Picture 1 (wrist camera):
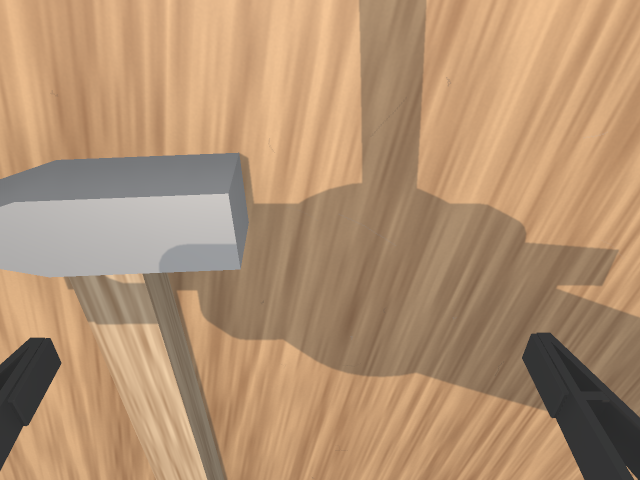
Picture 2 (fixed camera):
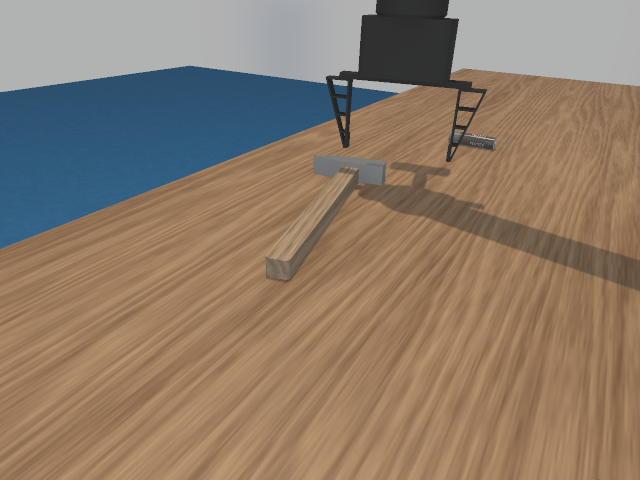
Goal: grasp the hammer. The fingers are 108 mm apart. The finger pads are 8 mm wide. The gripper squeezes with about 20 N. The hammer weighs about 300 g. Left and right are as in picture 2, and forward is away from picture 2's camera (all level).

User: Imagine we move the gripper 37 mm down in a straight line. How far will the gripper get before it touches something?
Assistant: About 25 mm
